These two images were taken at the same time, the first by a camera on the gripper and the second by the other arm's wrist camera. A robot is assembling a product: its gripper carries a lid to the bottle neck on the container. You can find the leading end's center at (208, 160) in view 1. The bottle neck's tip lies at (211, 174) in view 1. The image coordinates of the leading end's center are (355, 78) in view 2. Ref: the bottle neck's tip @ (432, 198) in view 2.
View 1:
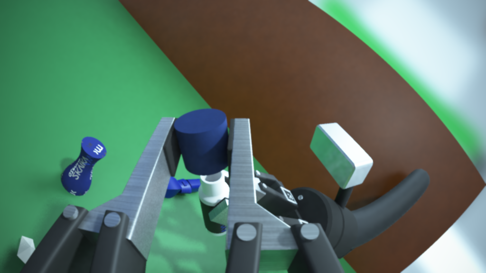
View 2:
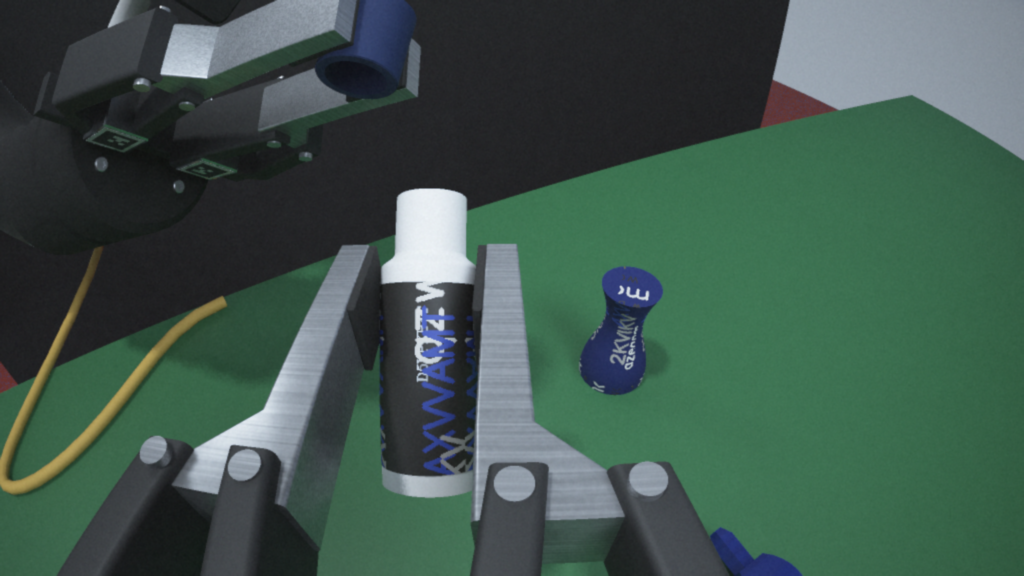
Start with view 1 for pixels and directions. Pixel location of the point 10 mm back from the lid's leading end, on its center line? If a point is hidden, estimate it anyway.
(203, 140)

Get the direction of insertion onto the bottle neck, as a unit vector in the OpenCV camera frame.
[-0.02, 0.79, 0.62]

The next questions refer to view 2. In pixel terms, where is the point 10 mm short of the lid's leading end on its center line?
(366, 44)

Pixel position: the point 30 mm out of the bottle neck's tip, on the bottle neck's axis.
(438, 67)

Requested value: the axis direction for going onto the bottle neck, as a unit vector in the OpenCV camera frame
[0.00, 1.00, -0.09]

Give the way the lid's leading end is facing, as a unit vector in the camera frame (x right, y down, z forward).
[-0.15, 0.98, -0.15]

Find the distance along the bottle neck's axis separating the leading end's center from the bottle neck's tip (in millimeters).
30.7

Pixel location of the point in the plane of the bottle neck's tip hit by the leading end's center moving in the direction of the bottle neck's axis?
(343, 205)

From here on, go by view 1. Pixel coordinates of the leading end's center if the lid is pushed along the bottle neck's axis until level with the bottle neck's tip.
(213, 203)

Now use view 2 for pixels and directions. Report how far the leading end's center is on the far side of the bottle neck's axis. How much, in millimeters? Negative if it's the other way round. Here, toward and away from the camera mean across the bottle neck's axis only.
+8.8

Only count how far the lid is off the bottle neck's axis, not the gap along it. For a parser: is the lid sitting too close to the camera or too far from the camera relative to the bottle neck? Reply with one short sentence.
It is too far from the camera.

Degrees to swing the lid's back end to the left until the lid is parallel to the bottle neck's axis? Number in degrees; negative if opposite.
+9

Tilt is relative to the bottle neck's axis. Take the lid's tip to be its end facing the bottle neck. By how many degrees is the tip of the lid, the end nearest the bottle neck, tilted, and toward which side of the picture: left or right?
9° to the left

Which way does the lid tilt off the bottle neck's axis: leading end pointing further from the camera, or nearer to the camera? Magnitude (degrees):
1° nearer

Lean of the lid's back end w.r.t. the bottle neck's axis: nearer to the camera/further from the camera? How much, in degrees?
1° further
